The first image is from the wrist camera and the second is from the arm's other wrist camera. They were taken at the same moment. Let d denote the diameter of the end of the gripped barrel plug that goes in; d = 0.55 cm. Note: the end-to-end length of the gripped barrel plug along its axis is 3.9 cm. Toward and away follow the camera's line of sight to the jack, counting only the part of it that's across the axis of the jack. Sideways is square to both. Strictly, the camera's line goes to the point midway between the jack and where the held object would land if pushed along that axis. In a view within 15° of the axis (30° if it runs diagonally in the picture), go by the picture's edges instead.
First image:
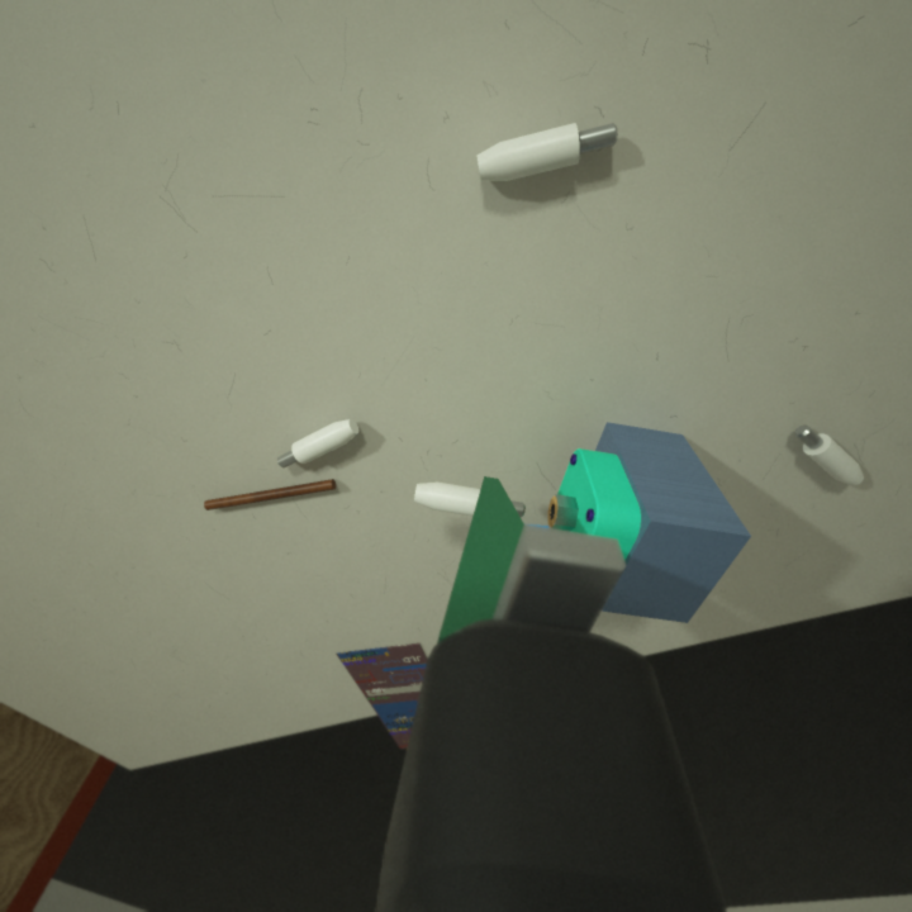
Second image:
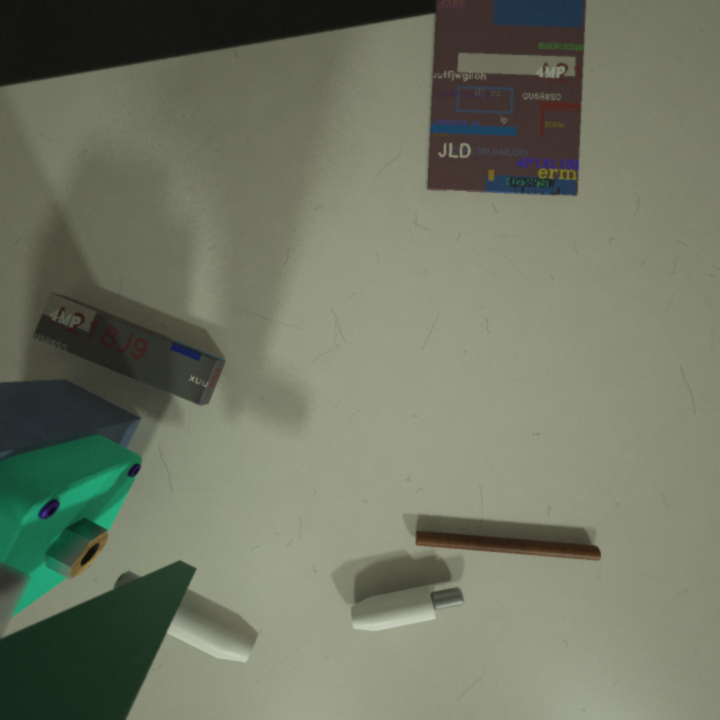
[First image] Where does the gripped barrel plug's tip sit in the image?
(524, 510)

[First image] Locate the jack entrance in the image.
(552, 511)

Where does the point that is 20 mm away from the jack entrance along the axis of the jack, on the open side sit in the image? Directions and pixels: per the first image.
(498, 503)

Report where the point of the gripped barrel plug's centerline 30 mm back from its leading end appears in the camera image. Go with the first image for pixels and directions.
(440, 496)

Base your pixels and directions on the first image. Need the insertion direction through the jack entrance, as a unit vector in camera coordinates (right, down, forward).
[0.99, 0.15, 0.06]

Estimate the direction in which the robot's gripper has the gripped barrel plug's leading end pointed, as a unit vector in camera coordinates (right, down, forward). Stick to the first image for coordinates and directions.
[0.99, 0.17, 0.05]

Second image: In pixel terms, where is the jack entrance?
(90, 554)

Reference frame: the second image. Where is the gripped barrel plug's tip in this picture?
(118, 580)

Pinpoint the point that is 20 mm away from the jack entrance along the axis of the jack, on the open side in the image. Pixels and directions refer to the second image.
(155, 588)

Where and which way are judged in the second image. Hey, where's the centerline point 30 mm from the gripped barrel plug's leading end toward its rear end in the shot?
(221, 631)

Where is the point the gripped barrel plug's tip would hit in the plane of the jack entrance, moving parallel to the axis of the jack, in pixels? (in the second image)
(82, 561)

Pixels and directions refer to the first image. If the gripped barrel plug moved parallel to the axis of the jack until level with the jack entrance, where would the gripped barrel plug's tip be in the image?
(553, 514)

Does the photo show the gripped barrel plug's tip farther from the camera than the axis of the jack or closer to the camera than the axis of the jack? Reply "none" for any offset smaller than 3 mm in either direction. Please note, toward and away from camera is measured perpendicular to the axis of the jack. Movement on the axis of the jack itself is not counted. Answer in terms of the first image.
none

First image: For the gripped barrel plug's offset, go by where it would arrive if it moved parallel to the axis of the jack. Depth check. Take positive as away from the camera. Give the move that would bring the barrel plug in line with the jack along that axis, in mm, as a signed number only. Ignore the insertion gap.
+2.3

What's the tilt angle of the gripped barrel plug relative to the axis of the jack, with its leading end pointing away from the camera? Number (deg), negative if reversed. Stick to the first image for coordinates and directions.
-1

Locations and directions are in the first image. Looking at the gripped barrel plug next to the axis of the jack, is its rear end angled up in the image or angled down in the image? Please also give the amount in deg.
up, 1°

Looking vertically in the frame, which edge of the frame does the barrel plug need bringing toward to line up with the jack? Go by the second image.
The top edge

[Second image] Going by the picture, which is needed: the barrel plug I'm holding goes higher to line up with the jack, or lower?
higher
